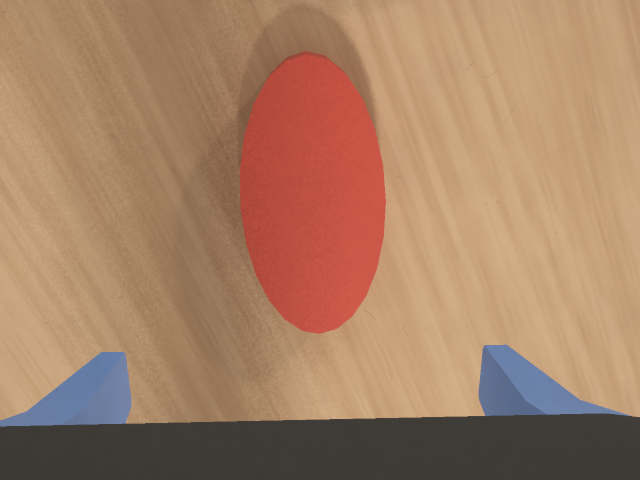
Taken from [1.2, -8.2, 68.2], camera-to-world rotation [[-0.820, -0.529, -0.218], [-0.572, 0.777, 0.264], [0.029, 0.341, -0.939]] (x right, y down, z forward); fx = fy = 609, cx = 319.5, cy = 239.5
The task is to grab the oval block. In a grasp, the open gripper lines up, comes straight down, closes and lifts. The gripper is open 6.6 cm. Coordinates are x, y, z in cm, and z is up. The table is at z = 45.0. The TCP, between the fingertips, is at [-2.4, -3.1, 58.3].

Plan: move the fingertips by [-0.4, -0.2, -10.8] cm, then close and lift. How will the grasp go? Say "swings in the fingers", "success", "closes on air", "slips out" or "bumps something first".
closes on air

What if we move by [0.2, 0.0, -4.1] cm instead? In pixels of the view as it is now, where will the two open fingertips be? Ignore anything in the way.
[164, 283] and [429, 279]

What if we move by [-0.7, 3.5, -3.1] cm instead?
[115, 423] and [378, 418]

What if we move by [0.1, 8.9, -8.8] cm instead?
[71, 418] and [255, 414]

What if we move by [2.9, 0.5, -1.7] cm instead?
[15, 278] and [337, 273]

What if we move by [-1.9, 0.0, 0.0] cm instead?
[218, 426] and [556, 418]
